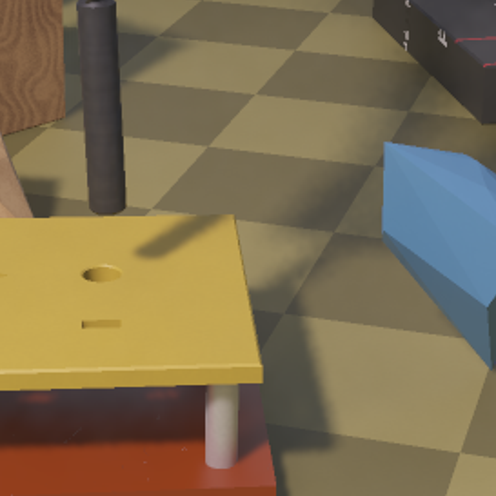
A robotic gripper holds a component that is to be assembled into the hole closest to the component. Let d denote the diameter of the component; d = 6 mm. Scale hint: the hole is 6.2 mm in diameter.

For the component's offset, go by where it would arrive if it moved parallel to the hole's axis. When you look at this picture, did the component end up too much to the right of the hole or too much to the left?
right

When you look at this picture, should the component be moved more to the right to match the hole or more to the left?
left

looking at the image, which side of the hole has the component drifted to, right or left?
right

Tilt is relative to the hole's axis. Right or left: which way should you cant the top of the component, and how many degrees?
Right, 2 degrees

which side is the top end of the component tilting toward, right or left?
left

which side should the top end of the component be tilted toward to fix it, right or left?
right

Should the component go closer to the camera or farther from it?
Farther

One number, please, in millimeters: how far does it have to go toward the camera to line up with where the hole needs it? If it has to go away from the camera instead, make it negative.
-1.4 mm

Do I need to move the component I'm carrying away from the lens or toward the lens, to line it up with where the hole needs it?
I need to move it away from the lens.
